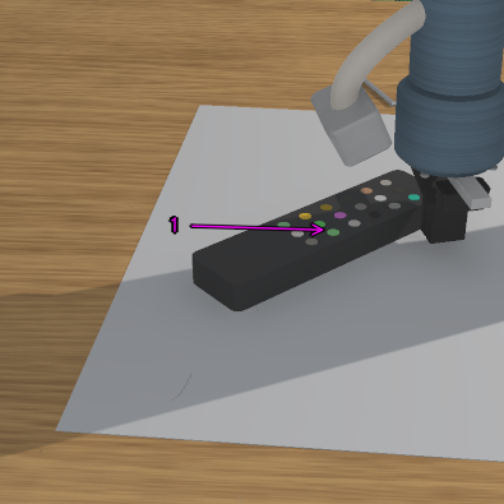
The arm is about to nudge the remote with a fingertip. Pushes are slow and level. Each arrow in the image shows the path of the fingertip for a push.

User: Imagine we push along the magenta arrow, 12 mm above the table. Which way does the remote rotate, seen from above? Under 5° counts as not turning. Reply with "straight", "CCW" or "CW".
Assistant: CCW
